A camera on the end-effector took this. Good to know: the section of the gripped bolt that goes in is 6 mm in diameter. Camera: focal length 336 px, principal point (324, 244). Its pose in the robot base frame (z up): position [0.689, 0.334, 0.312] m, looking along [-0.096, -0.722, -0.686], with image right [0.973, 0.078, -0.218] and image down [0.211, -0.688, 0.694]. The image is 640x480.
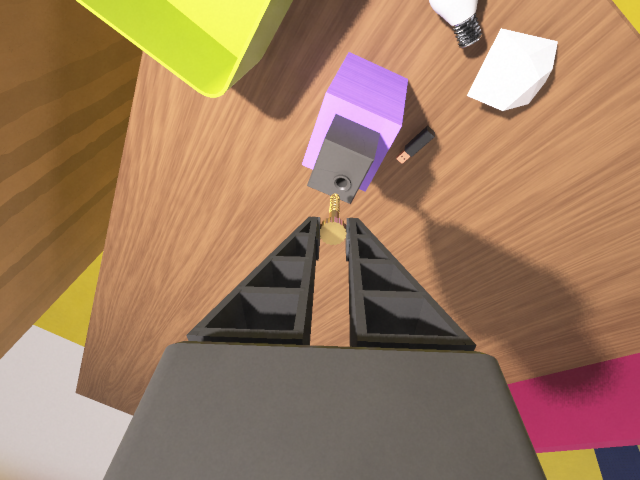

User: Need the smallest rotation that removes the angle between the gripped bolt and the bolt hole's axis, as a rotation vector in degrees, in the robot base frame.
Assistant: [14, -8, 0]
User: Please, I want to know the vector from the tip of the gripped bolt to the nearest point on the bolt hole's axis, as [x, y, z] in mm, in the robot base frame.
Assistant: [1.0, 0.2, 0.0]
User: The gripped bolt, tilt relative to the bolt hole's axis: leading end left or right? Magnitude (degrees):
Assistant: Left, 6 degrees
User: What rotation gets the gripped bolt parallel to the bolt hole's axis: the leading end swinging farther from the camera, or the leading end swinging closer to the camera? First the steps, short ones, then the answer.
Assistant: Leading end at (335, 197)
30 mm back along its center line: (333, 219)
If it were straight, that would be at (324, 228)
The difference has a component of 9.8 px closer to the camera
At about 1.29 px/mm, that's 9.8 / 1.29 = 7.6 mm
Its tail end leans asin(7.6 / 30) = 15° that way, so its leading end points farther from the camera
=> Closer
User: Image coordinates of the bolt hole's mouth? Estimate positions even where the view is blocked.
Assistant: (341, 183)
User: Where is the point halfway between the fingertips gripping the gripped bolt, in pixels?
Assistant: (333, 228)
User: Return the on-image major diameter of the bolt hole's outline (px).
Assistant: 11 px
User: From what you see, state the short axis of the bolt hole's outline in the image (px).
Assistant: 9 px
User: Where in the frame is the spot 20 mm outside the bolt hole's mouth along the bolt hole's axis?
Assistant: (335, 202)
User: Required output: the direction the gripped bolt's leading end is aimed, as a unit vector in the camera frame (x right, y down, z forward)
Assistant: [0.05, -0.54, 0.84]
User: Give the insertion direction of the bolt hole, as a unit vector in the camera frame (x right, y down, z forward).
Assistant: [0.22, -0.69, 0.69]
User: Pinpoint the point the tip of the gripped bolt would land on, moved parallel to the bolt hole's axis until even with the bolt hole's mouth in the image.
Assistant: (339, 183)
